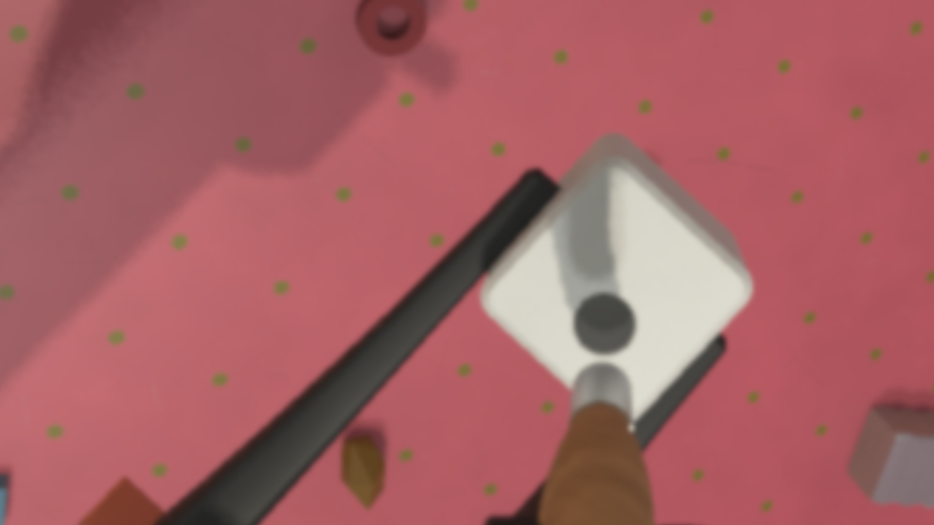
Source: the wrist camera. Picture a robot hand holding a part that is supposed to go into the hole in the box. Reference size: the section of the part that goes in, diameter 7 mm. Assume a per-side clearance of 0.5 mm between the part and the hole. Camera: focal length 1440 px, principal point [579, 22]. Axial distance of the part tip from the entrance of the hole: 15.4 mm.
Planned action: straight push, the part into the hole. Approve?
Not yet. Move the part 3.8 mm nearer to the camera. Then push it straight in.
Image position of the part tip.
[602, 390]
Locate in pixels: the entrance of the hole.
[604, 324]
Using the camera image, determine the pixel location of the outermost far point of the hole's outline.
[603, 355]
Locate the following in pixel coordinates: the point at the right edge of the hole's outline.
[635, 325]
